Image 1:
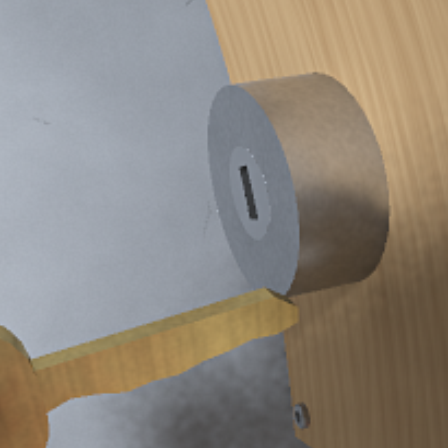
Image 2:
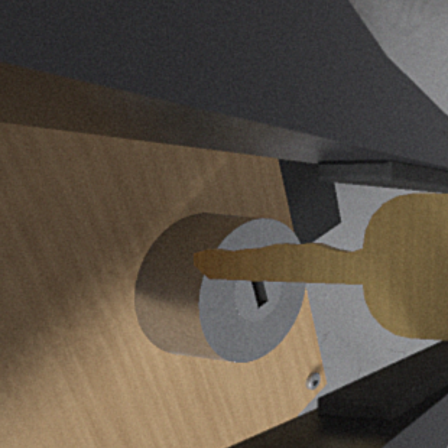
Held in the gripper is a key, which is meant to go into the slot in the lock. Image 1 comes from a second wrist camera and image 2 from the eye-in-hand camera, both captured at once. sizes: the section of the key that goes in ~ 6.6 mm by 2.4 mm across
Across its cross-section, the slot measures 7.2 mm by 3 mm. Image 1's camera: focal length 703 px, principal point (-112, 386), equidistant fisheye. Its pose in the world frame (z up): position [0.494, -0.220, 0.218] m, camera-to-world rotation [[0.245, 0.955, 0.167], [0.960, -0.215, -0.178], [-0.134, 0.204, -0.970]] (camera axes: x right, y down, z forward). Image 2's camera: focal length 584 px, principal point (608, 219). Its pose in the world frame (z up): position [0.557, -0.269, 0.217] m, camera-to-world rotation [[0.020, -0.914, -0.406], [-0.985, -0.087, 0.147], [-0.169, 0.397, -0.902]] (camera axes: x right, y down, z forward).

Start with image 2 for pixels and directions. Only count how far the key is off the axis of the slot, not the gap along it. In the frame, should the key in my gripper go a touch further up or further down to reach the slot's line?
down
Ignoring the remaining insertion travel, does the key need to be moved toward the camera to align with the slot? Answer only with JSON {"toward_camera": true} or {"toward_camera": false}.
{"toward_camera": false}
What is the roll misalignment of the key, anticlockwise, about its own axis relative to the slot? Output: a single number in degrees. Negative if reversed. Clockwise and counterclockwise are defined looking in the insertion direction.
-23.4
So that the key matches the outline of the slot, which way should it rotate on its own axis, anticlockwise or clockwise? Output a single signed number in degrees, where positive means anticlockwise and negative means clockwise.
23.4
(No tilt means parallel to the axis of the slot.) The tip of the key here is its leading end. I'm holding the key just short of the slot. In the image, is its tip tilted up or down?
Down
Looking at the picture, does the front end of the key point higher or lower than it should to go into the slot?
lower
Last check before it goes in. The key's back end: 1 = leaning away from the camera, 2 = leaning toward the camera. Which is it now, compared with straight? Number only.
2
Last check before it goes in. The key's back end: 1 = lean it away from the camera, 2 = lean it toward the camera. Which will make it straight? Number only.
1
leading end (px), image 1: (293, 309)
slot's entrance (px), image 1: (248, 193)
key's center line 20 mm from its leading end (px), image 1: (136, 358)
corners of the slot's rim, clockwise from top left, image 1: (239, 167), (246, 165), (258, 219), (250, 220)
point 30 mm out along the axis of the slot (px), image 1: (31, 238)
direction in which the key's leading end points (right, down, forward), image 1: [0.94, -0.29, -0.19]
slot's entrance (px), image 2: (259, 289)
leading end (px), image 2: (199, 258)
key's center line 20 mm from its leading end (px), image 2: (304, 261)
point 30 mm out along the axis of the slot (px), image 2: (398, 306)
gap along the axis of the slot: 2.2 mm
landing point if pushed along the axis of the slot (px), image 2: (188, 257)
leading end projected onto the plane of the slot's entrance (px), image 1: (309, 305)
